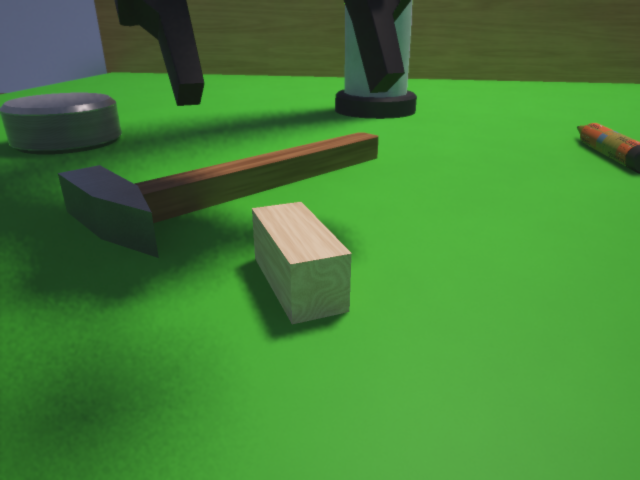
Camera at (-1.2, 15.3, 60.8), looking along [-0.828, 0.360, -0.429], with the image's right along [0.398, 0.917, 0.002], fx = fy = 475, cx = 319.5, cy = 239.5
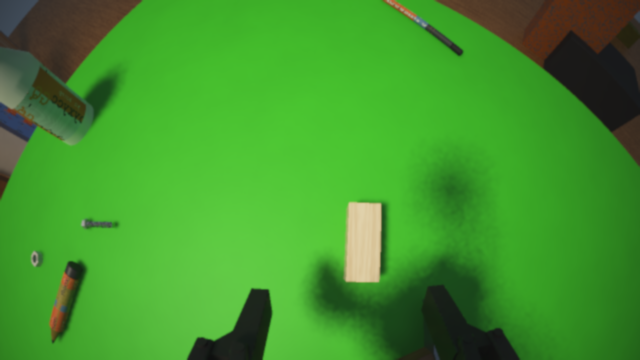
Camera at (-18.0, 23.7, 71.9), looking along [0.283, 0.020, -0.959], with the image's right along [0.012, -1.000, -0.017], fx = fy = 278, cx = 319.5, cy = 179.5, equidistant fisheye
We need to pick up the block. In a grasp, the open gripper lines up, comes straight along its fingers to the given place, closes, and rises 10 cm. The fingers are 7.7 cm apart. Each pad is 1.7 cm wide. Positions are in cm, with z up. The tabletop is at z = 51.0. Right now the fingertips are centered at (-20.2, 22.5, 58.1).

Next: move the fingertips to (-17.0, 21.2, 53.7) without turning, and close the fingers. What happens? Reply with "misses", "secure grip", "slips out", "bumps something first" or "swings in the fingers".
secure grip
